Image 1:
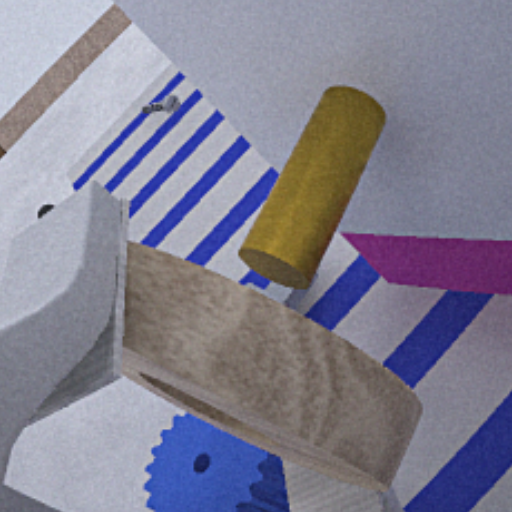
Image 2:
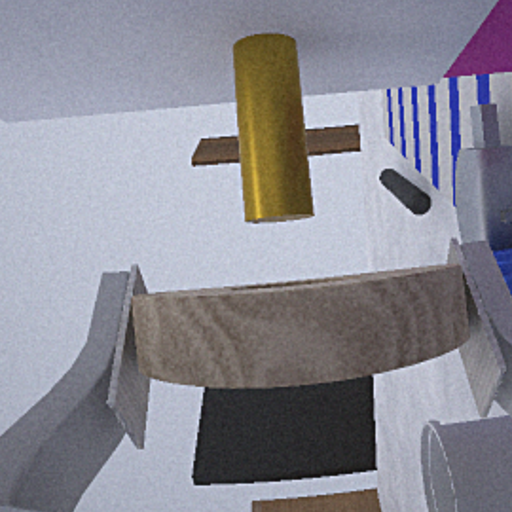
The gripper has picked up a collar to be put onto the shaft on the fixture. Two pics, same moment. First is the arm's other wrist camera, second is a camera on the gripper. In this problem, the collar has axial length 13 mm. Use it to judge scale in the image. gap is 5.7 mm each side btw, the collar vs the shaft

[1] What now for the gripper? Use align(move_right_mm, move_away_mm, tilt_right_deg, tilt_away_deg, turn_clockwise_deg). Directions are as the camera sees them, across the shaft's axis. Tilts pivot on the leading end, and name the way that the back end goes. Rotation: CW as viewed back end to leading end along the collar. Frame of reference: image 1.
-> align(-1.4, -1.2, 0, 0, 0)
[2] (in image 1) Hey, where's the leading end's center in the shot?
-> (246, 339)
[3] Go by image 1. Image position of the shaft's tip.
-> (273, 269)
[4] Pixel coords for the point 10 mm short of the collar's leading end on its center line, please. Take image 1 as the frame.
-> (216, 395)
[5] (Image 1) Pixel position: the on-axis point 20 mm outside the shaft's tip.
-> (214, 379)
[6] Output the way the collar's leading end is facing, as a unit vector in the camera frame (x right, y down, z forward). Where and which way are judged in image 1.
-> [0.45, -0.76, 0.47]
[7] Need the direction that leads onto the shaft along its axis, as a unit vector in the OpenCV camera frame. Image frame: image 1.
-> [0.45, -0.76, 0.47]
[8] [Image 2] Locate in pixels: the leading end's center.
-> (296, 283)
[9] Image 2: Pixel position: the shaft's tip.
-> (279, 219)
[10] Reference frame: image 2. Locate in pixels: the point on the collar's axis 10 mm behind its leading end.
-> (302, 337)
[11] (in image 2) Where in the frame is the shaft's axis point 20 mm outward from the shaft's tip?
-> (291, 328)
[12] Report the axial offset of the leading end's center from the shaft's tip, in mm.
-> 12.0 mm
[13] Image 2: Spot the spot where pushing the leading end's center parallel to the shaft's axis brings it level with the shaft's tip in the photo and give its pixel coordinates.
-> (289, 218)
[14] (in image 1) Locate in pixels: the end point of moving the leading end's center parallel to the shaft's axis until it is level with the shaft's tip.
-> (280, 275)
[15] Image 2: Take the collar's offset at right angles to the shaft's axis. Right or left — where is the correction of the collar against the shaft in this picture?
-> Left
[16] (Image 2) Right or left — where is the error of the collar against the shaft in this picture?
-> Right
